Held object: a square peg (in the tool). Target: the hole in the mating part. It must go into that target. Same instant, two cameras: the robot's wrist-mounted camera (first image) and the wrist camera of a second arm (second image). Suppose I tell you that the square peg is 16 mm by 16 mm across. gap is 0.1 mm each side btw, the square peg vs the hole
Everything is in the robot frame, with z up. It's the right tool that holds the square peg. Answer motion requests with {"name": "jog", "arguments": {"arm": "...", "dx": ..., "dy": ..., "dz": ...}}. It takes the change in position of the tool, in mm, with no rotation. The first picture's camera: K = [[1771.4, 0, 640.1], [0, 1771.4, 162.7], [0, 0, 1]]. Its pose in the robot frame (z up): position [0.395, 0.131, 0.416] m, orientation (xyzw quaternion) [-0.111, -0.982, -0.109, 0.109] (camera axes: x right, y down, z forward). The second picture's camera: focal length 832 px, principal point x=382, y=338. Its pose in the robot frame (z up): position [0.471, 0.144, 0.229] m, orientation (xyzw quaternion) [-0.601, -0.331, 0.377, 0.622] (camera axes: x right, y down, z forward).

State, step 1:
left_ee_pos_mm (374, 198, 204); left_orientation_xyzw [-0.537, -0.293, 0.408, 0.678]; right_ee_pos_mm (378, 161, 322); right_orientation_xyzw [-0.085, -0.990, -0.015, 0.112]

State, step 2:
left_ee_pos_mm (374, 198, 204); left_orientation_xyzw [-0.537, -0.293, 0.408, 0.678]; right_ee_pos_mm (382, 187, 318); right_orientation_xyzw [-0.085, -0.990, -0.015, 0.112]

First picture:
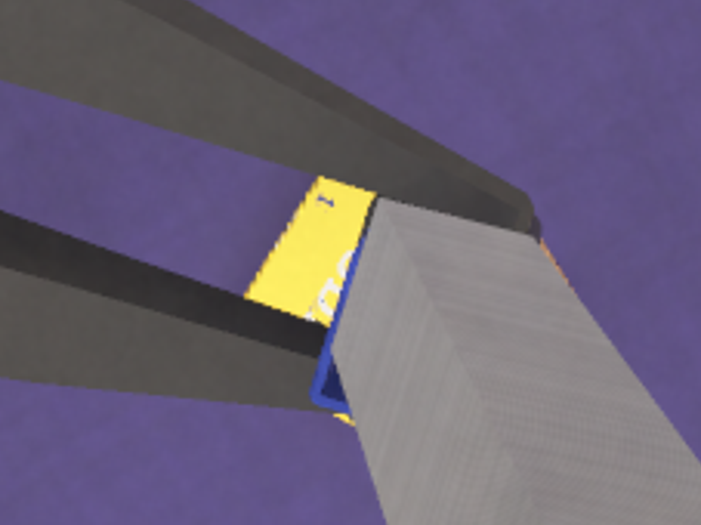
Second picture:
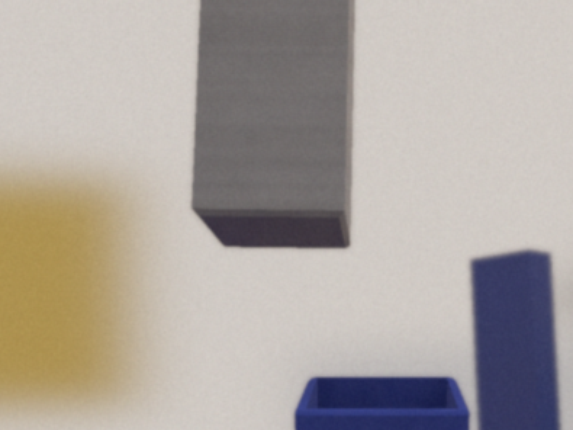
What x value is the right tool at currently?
382
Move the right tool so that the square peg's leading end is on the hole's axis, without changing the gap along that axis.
{"name": "jog", "arguments": {"arm": "right", "dx": 6, "dy": 10, "dz": -1}}
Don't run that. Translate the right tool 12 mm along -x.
{"name": "jog", "arguments": {"arm": "right", "dx": -12, "dy": 0, "dz": 0}}
